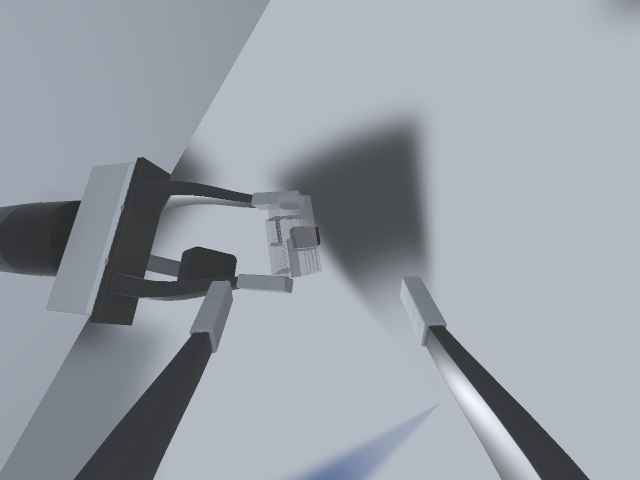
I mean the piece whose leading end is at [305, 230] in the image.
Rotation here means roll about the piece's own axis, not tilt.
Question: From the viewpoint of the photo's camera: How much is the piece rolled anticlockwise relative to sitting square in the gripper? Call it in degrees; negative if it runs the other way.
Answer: 17
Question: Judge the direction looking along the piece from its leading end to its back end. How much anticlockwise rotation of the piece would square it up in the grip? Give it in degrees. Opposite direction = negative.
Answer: -17
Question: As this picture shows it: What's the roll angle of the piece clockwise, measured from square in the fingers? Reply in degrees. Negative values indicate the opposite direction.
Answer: -17
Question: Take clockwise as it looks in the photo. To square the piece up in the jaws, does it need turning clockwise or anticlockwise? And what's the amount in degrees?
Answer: Clockwise, 17°
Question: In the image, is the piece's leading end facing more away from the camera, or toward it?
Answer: Toward
